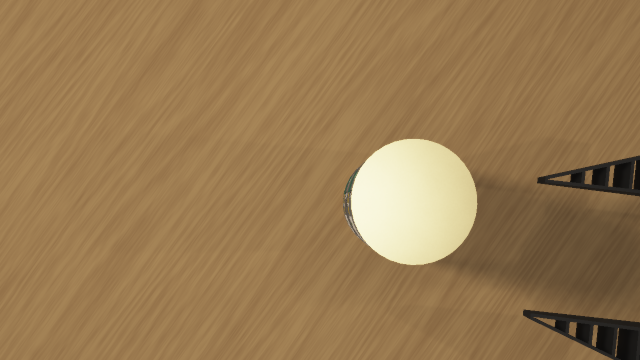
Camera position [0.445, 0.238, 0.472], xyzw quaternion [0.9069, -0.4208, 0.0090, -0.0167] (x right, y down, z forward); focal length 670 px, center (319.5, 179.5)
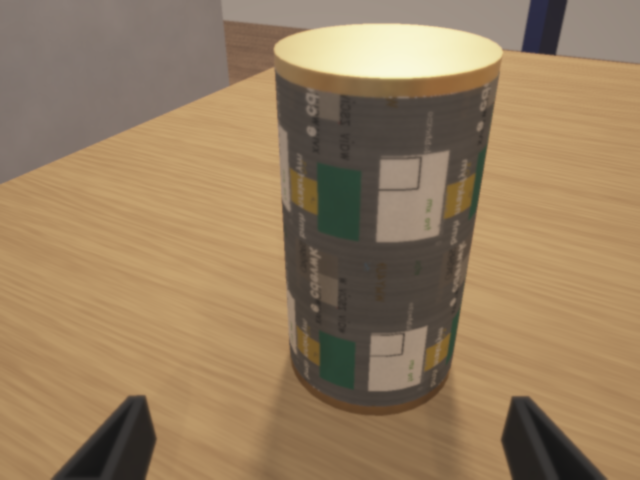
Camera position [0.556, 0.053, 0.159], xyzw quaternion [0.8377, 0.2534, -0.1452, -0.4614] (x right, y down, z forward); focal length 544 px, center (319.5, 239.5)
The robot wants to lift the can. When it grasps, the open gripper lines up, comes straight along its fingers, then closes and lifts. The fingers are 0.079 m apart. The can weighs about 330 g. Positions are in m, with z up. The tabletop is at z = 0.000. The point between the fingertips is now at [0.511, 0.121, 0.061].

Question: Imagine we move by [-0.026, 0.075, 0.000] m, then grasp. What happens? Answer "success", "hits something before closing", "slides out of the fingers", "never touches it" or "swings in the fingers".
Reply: success

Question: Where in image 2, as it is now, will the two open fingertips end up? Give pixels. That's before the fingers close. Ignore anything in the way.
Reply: [269, 236] and [501, 235]

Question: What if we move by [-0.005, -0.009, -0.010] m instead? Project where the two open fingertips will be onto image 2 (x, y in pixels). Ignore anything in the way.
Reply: [112, 466] and [462, 467]

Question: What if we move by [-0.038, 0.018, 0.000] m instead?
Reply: [106, 314] and [389, 314]

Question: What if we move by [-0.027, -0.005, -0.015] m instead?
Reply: [74, 422] and [383, 423]

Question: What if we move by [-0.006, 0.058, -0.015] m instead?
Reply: [287, 317] and [537, 317]

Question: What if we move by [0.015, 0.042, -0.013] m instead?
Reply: [314, 373] and [601, 373]
